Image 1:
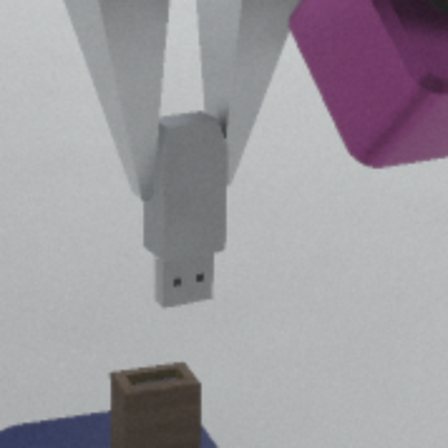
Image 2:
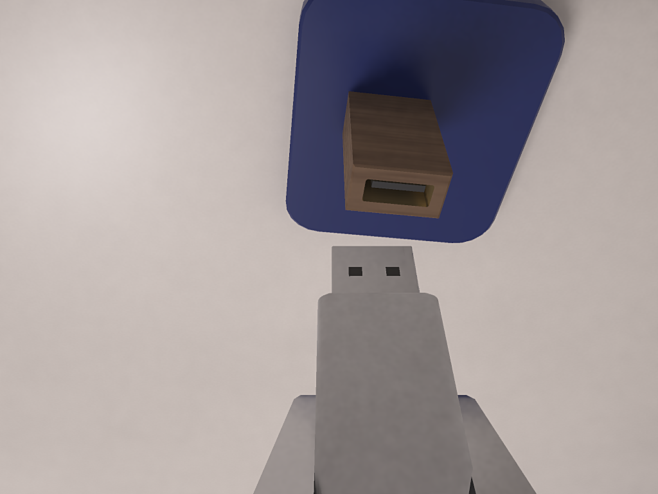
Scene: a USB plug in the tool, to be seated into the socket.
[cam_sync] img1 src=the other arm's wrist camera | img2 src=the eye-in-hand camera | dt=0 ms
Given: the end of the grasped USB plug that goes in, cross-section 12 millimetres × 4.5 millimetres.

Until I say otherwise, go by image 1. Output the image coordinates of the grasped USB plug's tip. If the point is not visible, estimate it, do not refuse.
(183, 299)

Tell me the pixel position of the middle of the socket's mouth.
(155, 376)

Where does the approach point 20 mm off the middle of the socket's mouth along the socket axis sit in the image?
(155, 294)

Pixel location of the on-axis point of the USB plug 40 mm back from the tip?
(185, 123)

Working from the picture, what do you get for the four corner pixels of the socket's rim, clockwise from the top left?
(125, 375), (177, 367), (185, 378), (132, 386)

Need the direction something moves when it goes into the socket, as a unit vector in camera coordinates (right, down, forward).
[0.04, 0.95, 0.31]

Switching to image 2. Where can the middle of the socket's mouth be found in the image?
(398, 193)

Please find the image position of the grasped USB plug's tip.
(371, 256)

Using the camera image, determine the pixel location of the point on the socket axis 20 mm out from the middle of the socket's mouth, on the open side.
(410, 271)

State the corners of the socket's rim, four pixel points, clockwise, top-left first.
(366, 178), (435, 185), (428, 207), (361, 201)

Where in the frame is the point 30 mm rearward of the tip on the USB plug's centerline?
(386, 440)

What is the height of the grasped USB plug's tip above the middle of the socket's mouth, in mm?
18.2 mm

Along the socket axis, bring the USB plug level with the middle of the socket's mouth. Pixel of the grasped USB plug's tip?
(364, 186)

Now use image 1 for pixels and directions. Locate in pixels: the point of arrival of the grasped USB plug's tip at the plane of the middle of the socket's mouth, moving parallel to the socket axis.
(182, 374)

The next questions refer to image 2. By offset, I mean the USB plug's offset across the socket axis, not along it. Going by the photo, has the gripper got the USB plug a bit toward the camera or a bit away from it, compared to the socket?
A bit toward the camera, 2.5 mm.

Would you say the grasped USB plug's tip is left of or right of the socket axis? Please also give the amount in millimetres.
left, 5.6 mm

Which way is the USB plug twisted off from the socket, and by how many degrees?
Counterclockwise, 7°

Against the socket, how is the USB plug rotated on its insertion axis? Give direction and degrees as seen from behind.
Anticlockwise 7°

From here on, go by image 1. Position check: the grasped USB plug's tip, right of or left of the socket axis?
right

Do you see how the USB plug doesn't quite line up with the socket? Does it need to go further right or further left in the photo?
It needs to go further left.
